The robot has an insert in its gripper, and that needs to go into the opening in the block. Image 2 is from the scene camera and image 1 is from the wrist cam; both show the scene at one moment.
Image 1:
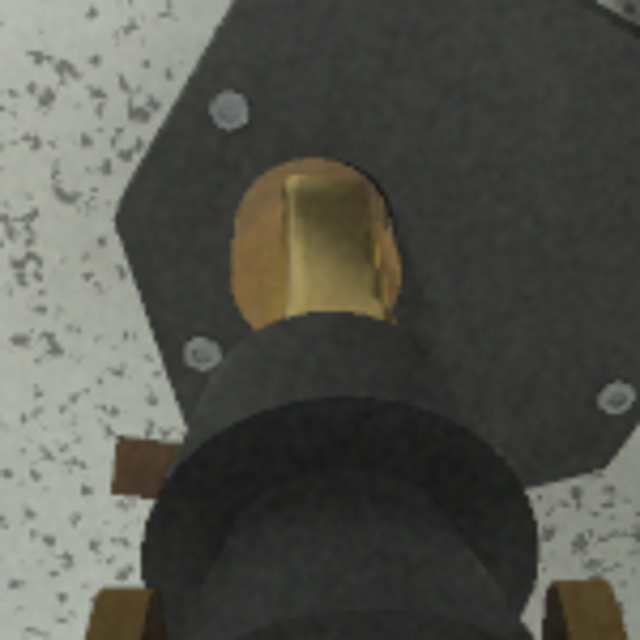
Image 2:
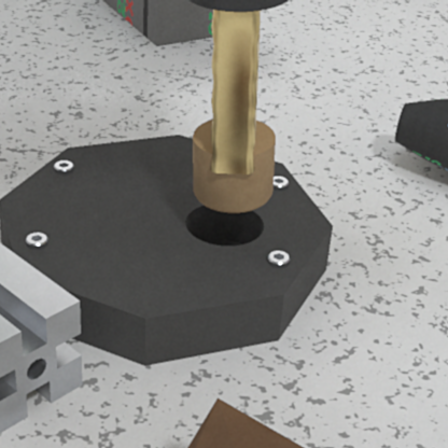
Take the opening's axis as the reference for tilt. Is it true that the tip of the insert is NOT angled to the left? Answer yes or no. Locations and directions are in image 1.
no
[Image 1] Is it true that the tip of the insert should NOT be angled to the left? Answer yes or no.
yes
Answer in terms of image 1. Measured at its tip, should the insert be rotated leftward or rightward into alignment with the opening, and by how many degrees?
Rightward, 3°
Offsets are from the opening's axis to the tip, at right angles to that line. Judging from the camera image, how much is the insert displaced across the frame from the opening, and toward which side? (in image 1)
0.8 mm toward the left
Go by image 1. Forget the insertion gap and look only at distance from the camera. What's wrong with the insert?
Too close to the camera.
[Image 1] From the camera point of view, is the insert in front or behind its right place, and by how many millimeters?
In front, 4.2 mm
